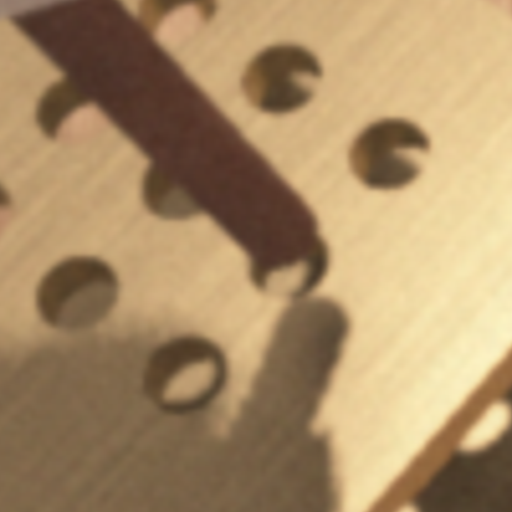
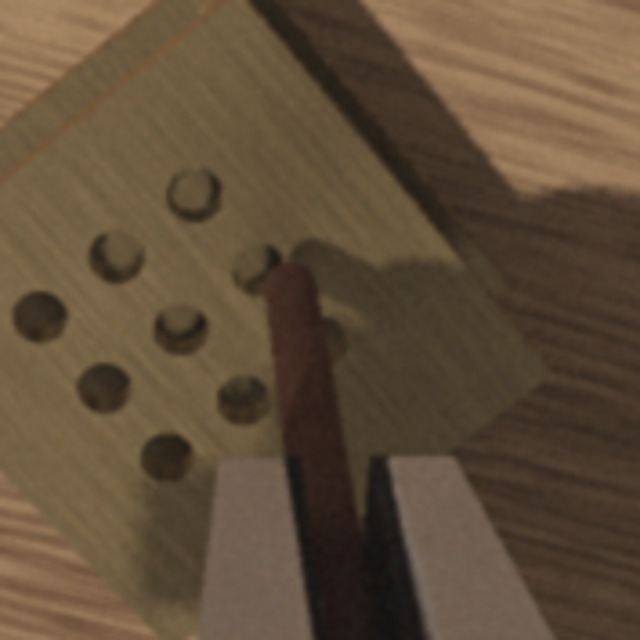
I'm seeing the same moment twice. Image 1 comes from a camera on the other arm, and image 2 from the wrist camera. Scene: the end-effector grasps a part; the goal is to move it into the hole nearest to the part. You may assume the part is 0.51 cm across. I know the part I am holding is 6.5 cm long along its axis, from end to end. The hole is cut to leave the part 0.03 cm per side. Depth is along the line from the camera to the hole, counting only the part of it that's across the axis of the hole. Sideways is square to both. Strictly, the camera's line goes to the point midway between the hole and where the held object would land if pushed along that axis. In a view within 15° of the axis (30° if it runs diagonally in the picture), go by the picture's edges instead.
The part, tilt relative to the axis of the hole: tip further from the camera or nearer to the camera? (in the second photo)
Nearer

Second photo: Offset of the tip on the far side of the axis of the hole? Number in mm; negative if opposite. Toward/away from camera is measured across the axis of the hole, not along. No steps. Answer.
-1
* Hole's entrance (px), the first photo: (289, 262)
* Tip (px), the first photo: (281, 233)
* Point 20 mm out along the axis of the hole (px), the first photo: (207, 118)
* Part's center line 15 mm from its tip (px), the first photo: (185, 134)
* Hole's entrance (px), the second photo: (259, 270)
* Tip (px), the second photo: (289, 285)
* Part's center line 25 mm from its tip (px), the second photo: (310, 421)
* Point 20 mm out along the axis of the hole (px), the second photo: (268, 341)
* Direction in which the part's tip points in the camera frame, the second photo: [0.00, -0.42, 0.91]
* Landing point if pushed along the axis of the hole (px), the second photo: (284, 257)
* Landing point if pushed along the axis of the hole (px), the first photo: (313, 290)
